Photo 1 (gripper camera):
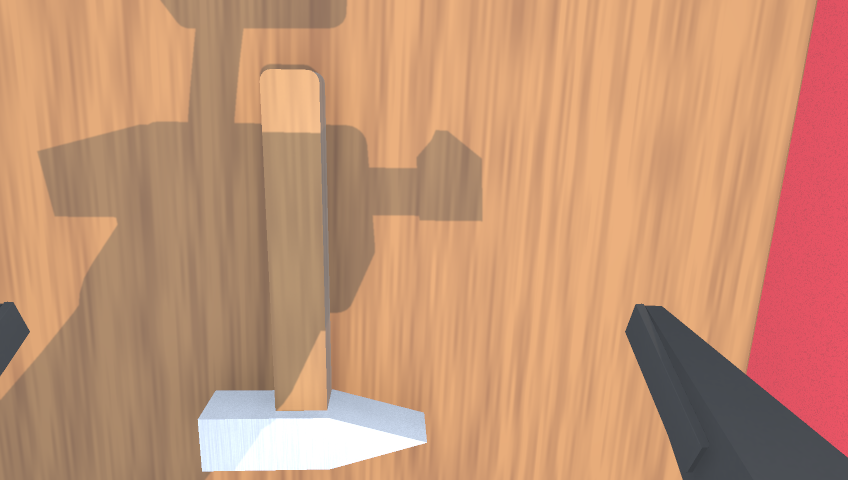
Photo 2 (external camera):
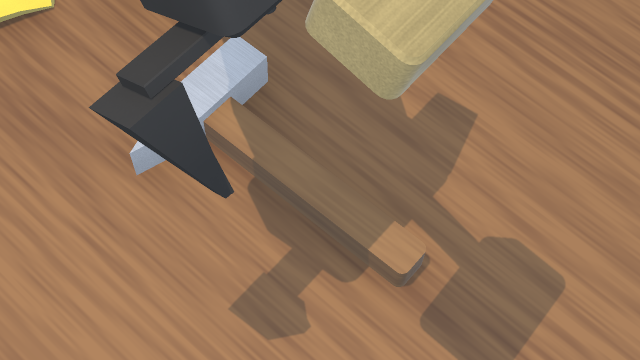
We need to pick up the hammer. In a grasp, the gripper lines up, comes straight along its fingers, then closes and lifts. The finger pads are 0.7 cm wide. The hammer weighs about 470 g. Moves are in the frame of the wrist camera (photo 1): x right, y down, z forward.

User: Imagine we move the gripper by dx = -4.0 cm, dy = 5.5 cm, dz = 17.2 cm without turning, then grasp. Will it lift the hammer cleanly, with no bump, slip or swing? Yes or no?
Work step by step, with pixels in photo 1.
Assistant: Open fingertips: (192, 384) and (416, 383)
Their height above the table: 0.9 cm
Way in: clear.
The fingers overlap it by 2.1 cm from their tips.
Width at the pads: 8.1 cm
Once gripped, the pads press on it about 5° from head-on.
Weight: about 470 g
Center of mass: (297, 413)
The pads can hold that.
Answer: Yes
